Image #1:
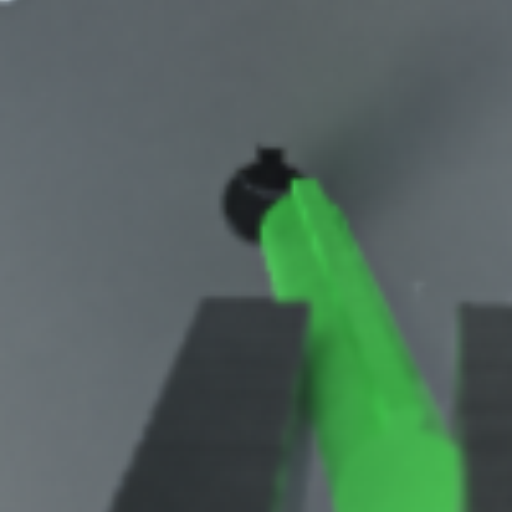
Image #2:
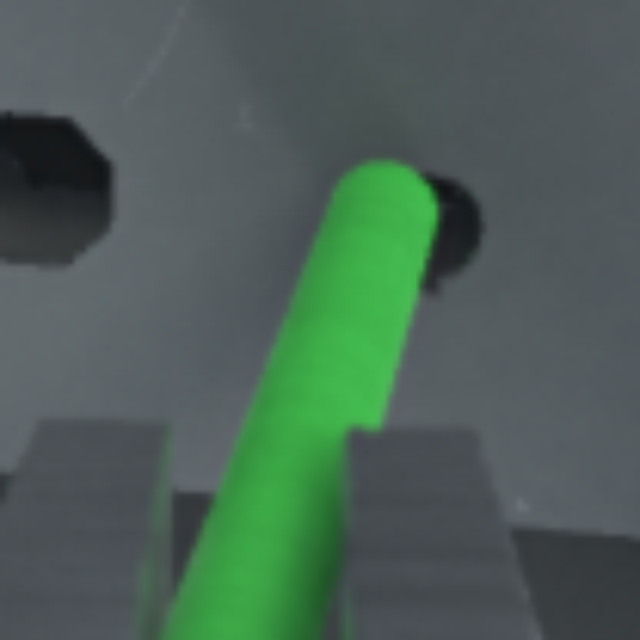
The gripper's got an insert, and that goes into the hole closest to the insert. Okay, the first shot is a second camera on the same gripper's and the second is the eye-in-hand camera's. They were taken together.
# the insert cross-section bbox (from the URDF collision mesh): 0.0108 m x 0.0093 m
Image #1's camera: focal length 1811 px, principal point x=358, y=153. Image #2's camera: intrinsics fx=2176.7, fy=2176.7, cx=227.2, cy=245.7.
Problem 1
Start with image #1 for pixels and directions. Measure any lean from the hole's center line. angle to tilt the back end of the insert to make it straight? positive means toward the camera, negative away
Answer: -5°

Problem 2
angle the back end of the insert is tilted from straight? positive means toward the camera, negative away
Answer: +5°

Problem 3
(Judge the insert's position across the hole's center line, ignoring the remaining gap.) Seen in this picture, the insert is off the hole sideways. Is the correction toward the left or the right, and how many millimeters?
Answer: Toward the left, 4.1 mm

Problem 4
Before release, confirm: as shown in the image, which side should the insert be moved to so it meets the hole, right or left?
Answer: Left

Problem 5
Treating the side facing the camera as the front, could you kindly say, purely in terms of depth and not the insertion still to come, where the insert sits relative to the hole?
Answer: Behind it

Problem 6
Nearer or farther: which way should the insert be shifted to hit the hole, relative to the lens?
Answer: Nearer

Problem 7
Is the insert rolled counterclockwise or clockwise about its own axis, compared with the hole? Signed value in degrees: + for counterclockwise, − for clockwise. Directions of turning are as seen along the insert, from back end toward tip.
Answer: 4

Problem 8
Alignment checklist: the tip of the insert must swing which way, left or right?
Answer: right

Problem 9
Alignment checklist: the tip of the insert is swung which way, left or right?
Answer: left

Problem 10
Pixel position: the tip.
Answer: x=304, y=234

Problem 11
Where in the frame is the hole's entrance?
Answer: x=268, y=204

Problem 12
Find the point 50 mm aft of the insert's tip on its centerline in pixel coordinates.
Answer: x=358, y=379

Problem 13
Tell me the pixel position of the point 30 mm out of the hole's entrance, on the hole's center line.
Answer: x=257, y=300

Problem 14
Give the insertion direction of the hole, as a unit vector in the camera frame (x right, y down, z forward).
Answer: [-0.01, -0.27, 0.96]

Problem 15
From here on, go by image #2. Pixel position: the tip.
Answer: x=383, y=211

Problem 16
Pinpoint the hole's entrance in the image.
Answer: x=427, y=229

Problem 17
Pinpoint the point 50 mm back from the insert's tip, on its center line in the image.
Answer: x=285, y=507

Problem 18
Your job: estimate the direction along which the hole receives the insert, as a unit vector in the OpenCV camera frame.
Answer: [0.09, -0.34, 0.93]

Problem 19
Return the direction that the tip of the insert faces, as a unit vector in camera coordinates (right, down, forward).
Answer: [0.20, -0.41, 0.89]

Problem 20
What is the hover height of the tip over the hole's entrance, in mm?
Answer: 2.7 mm

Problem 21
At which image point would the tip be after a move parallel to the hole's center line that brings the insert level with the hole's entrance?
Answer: x=384, y=201

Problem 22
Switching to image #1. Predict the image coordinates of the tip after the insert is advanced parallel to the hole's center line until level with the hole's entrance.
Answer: x=304, y=226
